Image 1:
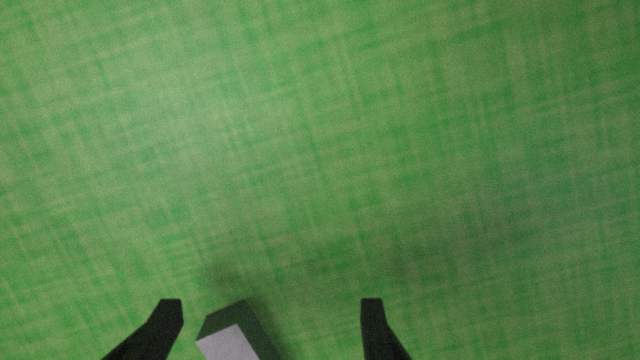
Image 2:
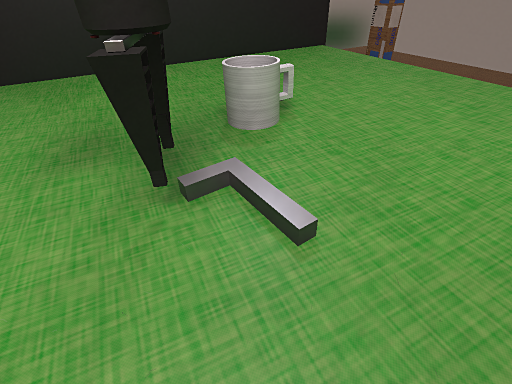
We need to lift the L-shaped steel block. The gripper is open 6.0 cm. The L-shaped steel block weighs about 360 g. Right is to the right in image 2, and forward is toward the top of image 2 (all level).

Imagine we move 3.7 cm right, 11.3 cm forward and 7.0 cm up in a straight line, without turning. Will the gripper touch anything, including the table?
No.
